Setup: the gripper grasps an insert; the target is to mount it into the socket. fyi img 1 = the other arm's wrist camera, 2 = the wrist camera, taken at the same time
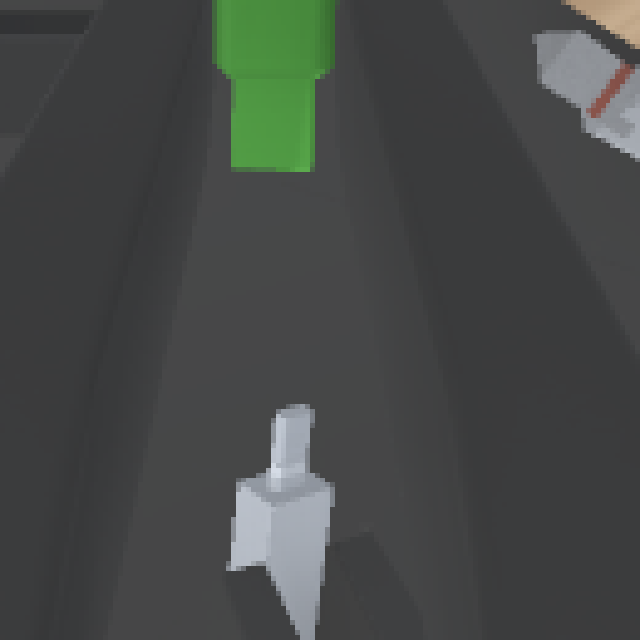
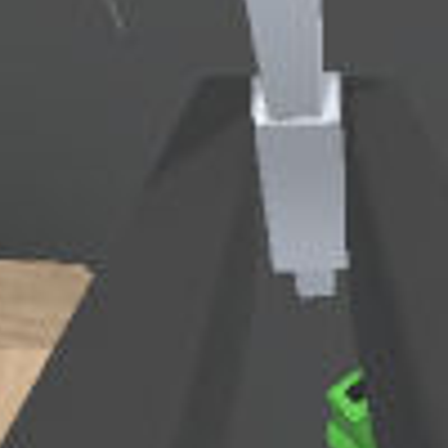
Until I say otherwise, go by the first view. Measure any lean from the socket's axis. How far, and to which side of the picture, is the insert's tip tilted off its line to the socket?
5° to the right
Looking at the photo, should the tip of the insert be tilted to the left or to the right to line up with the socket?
To the left.
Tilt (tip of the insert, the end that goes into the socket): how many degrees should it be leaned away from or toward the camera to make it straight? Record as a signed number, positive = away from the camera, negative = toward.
-4°
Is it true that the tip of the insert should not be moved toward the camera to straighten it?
No
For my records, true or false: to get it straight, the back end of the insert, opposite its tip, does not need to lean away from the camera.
False
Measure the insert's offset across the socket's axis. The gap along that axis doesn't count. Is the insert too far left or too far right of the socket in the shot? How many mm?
Right, 2.2 mm
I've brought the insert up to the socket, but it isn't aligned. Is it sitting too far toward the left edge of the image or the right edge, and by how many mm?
The right edge, 2.2 mm
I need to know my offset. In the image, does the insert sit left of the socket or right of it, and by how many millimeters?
Right of it, 2.2 mm
